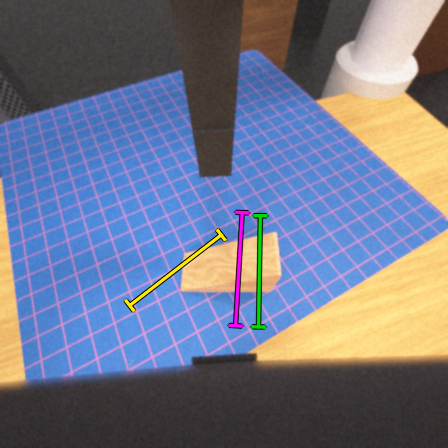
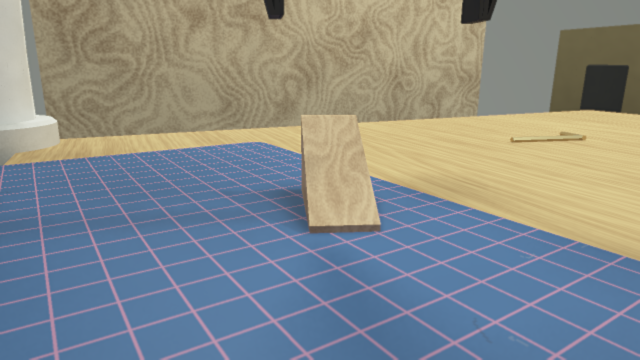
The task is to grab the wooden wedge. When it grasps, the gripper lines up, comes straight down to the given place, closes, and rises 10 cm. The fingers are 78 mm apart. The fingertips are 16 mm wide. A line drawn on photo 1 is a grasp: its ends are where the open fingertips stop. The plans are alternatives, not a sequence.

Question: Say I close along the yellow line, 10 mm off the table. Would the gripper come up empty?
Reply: Yes

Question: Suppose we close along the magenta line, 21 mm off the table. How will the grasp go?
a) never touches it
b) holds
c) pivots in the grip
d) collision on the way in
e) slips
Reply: b
